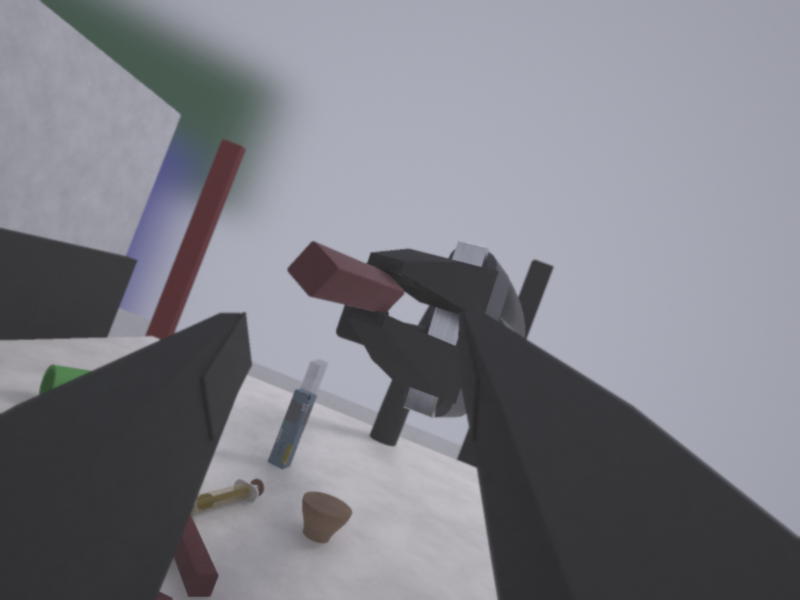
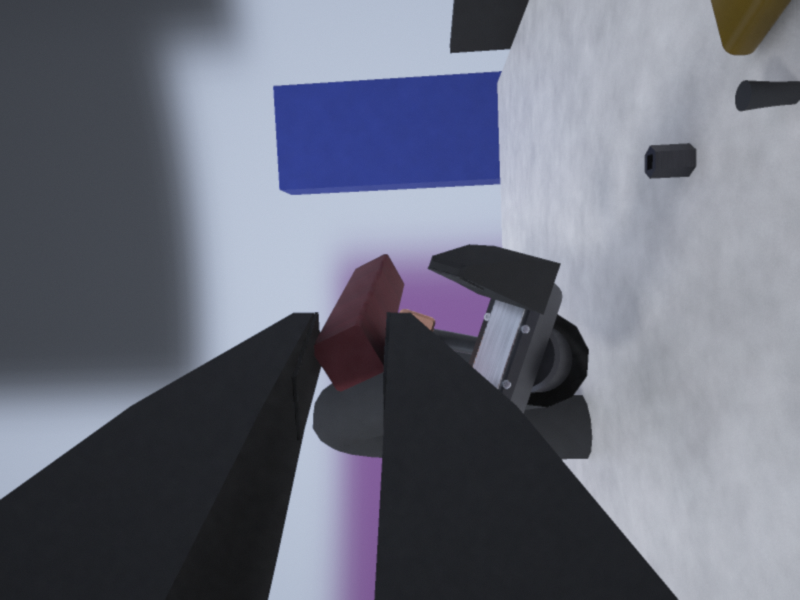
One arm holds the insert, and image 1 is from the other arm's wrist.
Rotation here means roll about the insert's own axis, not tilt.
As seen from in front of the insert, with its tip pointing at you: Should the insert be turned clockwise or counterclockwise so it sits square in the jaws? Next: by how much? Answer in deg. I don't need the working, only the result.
29° counterclockwise
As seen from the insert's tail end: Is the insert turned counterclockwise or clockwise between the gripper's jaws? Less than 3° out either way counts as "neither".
Counterclockwise
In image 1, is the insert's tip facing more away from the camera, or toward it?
Toward
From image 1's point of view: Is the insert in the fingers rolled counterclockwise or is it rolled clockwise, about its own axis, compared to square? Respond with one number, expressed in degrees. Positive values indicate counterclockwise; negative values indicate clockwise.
-29
